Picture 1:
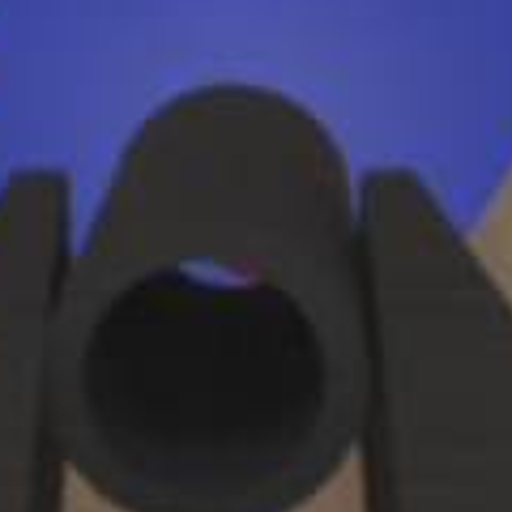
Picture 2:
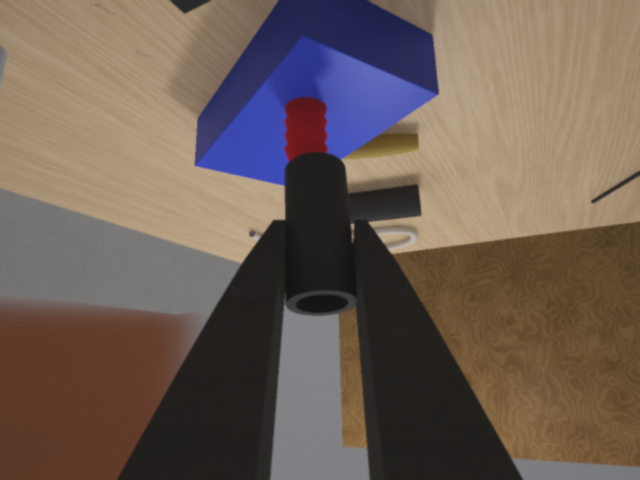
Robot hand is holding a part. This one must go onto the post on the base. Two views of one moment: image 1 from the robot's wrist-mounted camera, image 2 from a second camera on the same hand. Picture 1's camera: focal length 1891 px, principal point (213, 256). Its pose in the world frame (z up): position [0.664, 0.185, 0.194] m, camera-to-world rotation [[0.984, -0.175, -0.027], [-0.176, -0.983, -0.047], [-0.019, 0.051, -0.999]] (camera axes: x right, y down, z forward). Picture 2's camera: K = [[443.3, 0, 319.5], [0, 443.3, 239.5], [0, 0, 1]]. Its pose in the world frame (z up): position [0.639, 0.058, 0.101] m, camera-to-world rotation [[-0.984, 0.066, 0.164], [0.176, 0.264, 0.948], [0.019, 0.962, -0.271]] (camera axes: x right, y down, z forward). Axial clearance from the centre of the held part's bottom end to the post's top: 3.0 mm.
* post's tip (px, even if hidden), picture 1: (265, 199)
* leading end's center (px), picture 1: (231, 200)
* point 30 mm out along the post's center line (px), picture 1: (269, 209)
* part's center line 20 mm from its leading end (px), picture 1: (221, 269)
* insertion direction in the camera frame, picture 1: [0.02, -0.05, 1.00]
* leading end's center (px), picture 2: (315, 171)
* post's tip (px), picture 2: (306, 162)
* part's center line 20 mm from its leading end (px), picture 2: (318, 227)
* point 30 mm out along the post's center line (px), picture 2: (307, 256)
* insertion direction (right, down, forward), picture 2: [-0.02, -0.96, 0.27]
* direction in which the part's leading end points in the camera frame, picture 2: [-0.05, -0.88, 0.47]
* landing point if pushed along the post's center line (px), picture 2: (315, 162)
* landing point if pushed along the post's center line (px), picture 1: (232, 199)

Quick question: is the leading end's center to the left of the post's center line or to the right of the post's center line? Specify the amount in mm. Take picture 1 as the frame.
left, 2.7 mm

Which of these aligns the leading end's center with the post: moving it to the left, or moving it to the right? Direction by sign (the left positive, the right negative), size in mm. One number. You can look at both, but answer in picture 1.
-2.7

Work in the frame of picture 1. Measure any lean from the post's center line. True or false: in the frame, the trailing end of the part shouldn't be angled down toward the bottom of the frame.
True
